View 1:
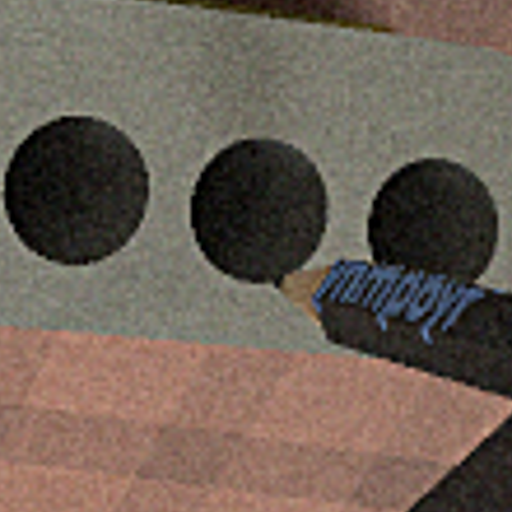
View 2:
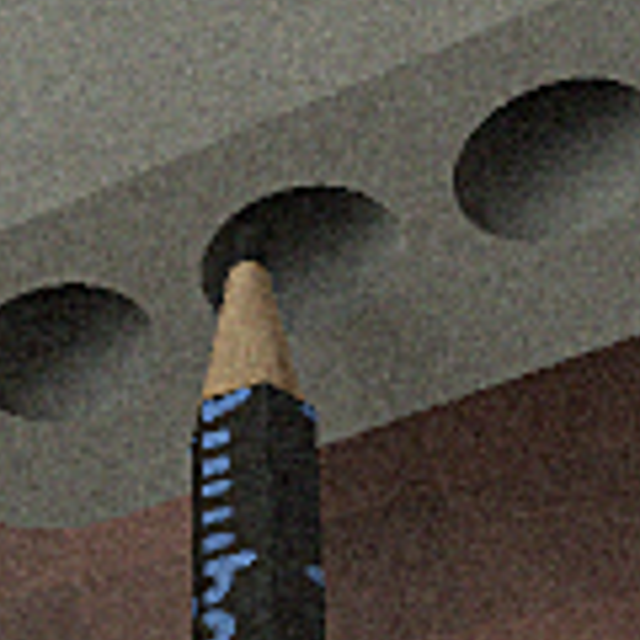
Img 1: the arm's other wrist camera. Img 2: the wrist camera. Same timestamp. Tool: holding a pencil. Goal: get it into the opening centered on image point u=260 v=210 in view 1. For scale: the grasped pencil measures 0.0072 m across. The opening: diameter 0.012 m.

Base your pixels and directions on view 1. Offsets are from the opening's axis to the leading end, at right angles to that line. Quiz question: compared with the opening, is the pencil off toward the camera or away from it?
Away from it

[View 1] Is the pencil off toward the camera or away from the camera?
away from the camera

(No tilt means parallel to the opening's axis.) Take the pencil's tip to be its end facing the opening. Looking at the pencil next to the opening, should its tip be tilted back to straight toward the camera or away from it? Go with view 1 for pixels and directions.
Its tip should be tilted back away from the camera.

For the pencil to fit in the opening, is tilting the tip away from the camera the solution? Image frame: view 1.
Yes

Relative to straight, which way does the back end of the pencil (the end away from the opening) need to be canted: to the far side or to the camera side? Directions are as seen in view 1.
Camera side

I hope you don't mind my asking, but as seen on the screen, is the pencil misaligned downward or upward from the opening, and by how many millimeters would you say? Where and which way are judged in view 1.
Downward, 5.4 mm
